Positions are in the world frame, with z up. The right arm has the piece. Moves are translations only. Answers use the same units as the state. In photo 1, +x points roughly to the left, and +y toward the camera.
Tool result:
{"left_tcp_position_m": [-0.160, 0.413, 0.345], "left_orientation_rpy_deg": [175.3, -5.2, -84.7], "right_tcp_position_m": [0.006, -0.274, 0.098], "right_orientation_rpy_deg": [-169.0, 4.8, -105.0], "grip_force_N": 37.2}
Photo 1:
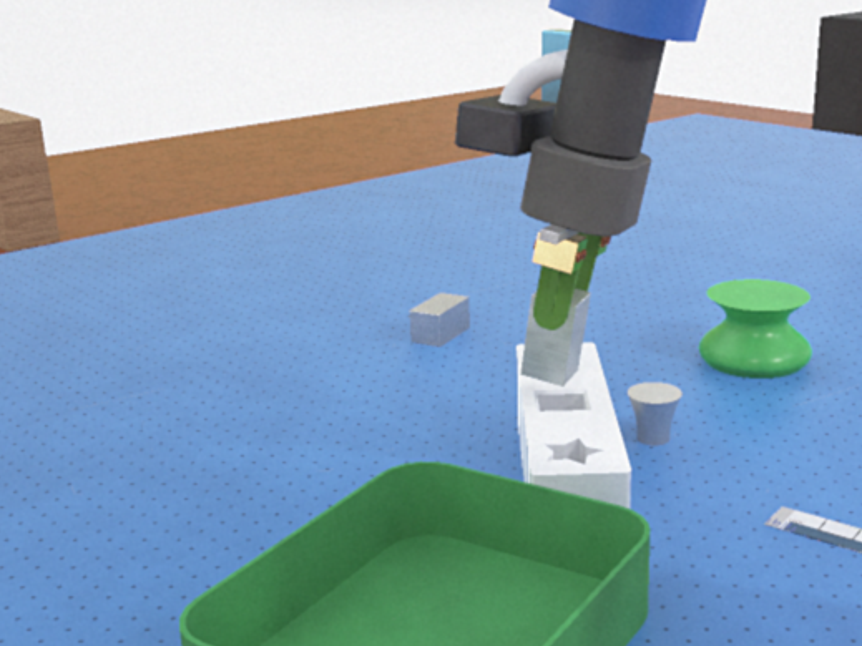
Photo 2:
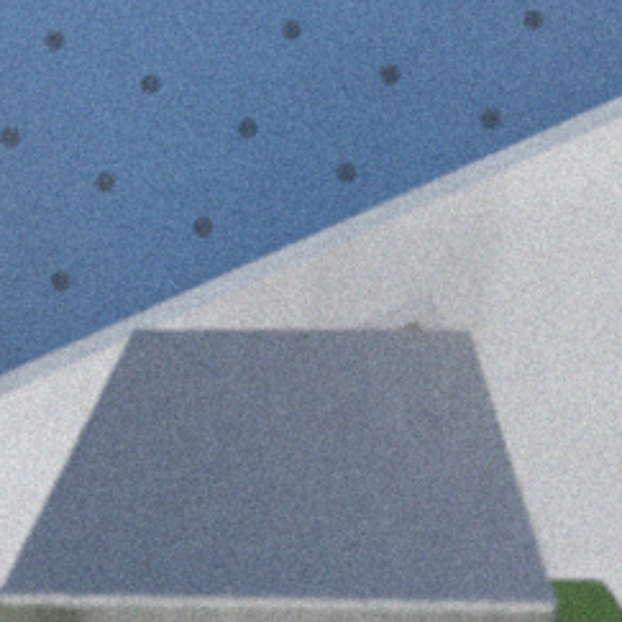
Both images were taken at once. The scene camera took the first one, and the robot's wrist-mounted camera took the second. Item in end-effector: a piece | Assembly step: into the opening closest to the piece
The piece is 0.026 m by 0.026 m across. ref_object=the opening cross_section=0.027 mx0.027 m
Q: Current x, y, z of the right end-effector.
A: [0.006, -0.274, 0.098]

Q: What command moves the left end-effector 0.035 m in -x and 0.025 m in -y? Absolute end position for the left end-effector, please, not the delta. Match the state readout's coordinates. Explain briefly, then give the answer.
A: Now at [-0.160, 0.413, 0.345]
Move by [-0.035, -0.025, 0.000]
x: -0.160 - 0.035 = -0.195
y: 0.413 - 0.025 = 0.388
z: 0.345 + 0.000 = 0.345
Final answer: [-0.195, 0.388, 0.345]
